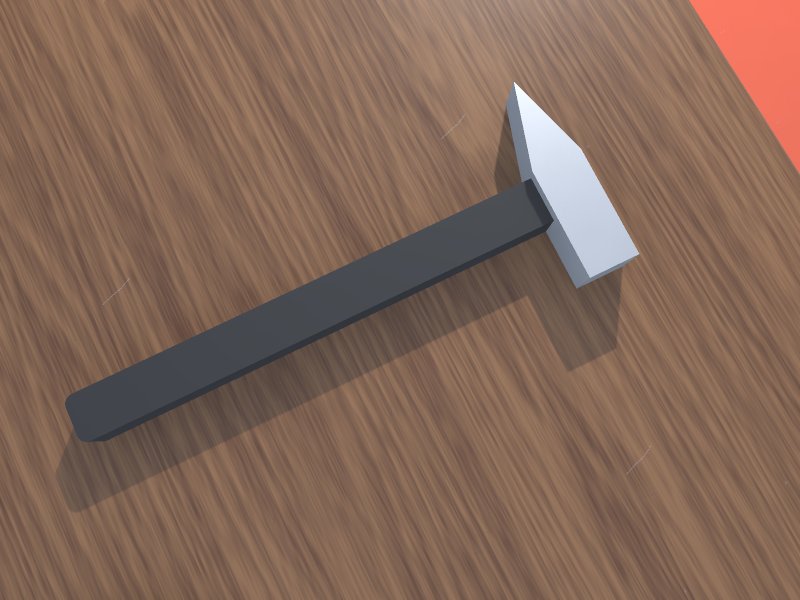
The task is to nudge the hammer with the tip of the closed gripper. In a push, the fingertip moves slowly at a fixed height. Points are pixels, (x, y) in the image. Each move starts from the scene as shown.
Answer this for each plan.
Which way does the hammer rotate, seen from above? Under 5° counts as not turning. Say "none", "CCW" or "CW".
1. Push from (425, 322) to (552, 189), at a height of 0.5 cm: CW
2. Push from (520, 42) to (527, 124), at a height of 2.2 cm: CCW
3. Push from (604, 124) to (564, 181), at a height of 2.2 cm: none
